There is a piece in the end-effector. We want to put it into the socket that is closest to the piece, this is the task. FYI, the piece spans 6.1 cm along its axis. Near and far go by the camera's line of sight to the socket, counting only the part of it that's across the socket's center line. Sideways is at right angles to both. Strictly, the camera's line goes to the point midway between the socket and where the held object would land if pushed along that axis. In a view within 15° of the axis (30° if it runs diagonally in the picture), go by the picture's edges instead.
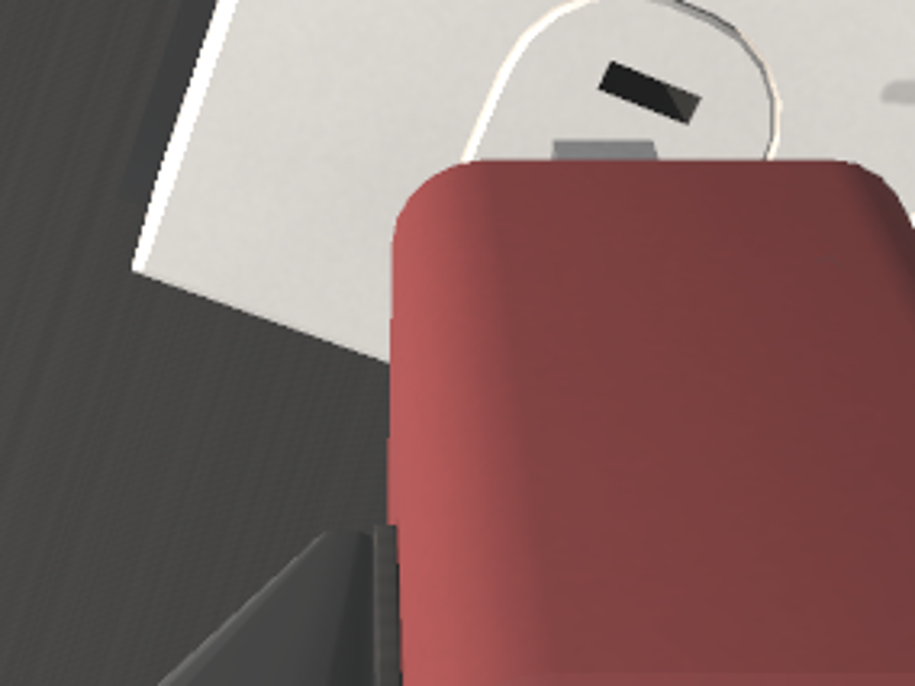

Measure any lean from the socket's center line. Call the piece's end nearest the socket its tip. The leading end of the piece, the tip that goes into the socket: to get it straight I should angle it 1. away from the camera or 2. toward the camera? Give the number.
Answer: 1
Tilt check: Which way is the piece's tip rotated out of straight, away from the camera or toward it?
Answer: The tip is rotated 6.8° toward the camera.
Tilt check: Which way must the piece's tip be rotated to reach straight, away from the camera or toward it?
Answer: The tip must be rotated 6.8° away from the camera.
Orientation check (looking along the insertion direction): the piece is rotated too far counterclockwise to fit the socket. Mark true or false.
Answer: True
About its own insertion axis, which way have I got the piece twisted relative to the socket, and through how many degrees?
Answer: Counterclockwise, through 21.5 degrees.
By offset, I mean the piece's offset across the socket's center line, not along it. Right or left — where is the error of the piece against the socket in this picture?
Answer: Left
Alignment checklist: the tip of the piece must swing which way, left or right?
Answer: left
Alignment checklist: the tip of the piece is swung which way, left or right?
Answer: right
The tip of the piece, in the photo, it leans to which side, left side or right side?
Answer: right
